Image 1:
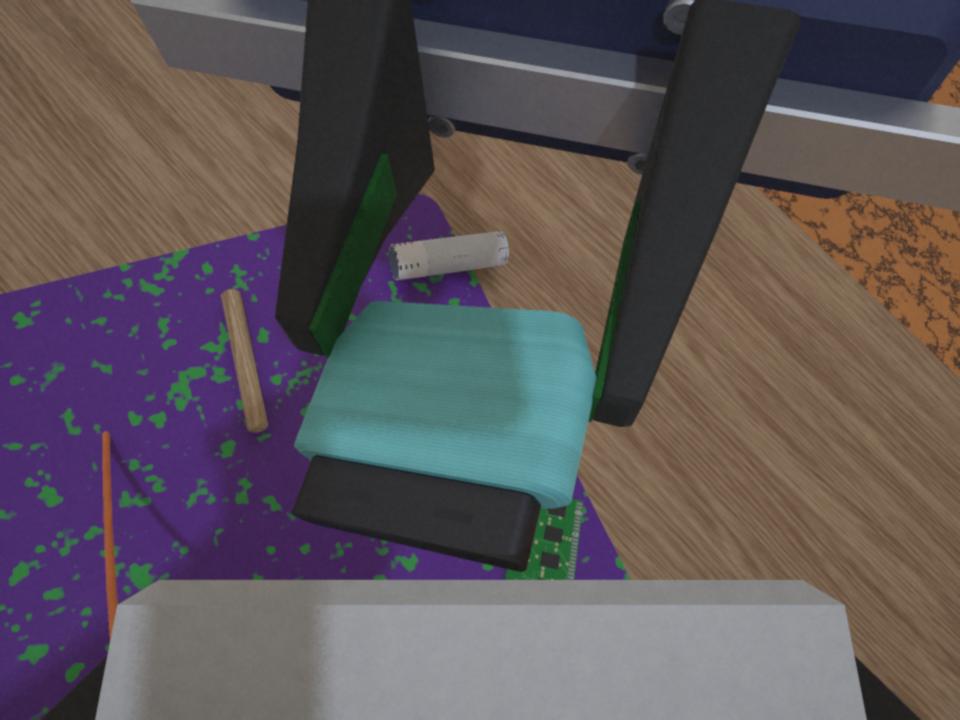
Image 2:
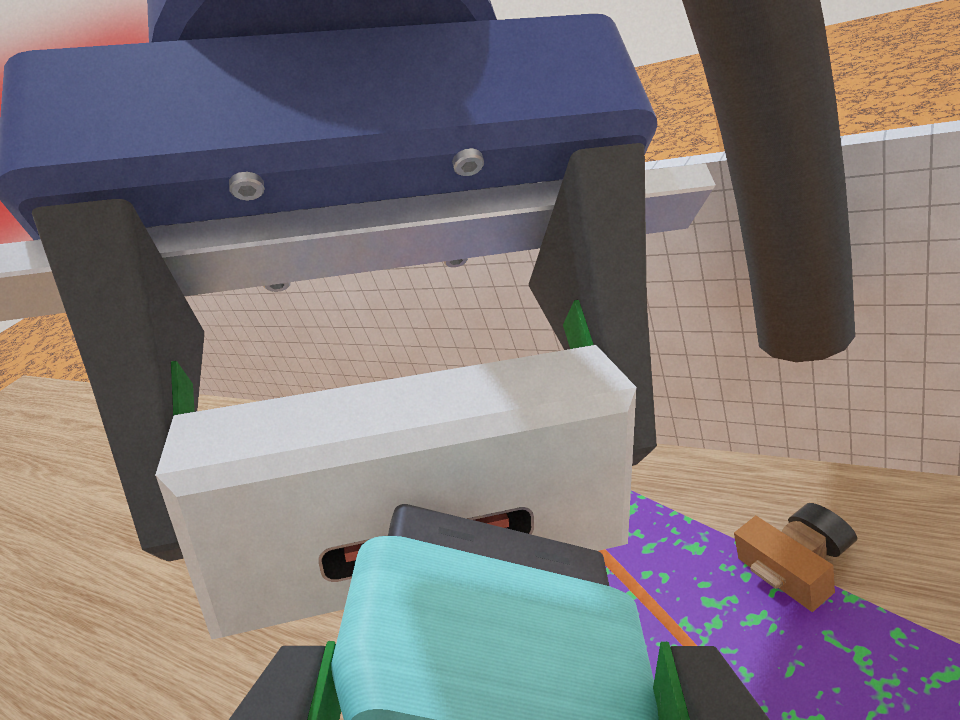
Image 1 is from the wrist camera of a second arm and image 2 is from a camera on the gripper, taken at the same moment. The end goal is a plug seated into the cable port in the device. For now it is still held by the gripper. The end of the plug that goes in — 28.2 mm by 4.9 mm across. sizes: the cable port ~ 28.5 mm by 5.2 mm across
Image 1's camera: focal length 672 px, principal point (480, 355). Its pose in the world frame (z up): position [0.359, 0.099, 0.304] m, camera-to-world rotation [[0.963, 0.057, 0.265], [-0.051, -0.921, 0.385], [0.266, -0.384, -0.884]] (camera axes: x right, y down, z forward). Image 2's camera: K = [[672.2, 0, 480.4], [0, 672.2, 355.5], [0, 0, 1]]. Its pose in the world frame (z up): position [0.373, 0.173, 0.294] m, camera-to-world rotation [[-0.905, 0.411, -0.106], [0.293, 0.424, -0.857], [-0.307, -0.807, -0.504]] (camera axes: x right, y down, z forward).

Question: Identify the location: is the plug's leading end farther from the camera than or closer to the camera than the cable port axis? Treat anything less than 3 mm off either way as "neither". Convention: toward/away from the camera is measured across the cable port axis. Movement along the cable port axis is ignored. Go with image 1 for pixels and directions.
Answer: neither
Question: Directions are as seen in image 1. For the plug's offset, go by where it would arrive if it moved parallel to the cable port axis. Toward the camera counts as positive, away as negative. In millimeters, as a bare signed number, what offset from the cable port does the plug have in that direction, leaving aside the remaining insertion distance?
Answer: 2
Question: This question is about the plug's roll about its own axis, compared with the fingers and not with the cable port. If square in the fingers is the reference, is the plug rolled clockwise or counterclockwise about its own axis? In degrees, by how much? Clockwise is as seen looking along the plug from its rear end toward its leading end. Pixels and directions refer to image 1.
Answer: 18° clockwise
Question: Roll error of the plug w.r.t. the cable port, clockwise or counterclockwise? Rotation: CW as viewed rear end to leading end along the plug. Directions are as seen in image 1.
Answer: clockwise
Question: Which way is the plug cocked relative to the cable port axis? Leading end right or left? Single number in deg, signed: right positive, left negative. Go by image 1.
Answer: -15
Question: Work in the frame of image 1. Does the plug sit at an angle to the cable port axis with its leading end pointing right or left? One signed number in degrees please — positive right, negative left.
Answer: -15
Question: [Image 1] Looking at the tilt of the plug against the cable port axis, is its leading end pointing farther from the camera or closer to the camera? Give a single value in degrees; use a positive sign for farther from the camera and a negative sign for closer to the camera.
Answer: -1
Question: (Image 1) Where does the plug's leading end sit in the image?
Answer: (401, 541)
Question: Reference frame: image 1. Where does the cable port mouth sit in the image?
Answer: (478, 589)
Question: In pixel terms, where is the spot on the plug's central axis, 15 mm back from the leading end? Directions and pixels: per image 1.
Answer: (440, 414)
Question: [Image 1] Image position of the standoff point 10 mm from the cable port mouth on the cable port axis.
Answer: (478, 497)
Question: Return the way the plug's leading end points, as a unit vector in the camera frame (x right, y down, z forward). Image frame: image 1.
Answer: [-0.26, 0.88, -0.39]
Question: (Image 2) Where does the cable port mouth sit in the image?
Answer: (430, 543)
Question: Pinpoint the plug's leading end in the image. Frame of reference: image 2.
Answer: (498, 540)
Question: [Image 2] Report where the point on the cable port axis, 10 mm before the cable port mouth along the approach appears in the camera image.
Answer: (444, 598)
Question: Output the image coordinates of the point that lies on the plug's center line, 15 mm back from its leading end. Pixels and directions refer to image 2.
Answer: (499, 638)
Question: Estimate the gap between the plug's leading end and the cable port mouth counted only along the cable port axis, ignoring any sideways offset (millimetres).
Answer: 5
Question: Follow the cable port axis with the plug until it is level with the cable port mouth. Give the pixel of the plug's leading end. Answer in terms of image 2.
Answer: (489, 516)
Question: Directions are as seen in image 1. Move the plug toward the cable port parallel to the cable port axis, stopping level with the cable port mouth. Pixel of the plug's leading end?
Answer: (399, 588)
